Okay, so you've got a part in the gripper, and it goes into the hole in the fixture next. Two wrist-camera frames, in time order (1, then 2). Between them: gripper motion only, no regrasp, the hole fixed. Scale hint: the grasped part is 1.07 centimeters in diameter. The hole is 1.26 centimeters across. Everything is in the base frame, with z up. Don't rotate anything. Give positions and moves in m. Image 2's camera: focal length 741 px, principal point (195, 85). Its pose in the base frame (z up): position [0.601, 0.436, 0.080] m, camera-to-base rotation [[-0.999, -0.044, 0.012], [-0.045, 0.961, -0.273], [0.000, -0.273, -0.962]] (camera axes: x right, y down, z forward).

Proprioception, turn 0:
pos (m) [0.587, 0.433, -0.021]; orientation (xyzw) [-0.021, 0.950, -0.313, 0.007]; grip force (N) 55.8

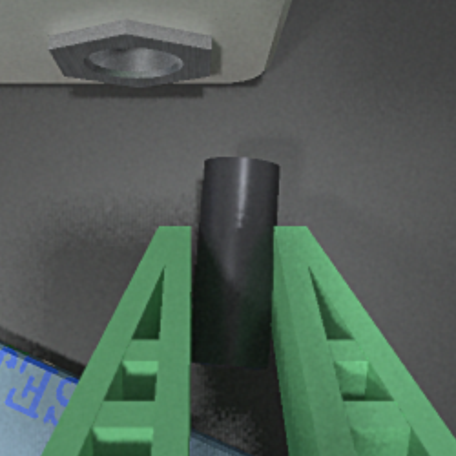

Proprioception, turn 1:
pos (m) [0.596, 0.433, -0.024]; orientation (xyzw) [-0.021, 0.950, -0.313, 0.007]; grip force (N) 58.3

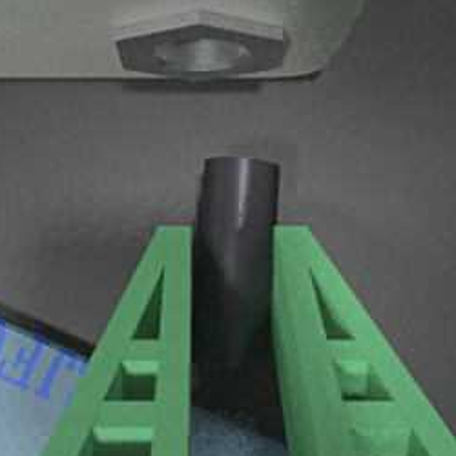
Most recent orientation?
[-0.021, 0.950, -0.313, 0.007]
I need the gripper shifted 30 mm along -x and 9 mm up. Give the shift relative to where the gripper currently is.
[-0.030, 0.000, 0.009]
